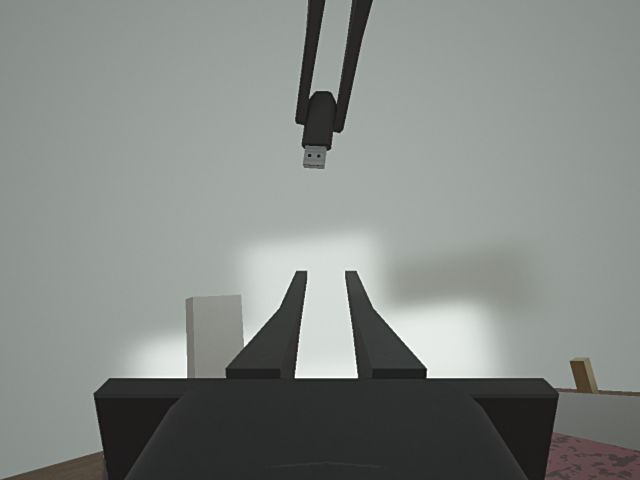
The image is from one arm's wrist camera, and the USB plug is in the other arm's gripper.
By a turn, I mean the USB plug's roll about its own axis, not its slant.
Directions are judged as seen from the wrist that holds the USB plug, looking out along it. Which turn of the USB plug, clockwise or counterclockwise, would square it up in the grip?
Counterclockwise
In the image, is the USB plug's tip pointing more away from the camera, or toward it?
Toward
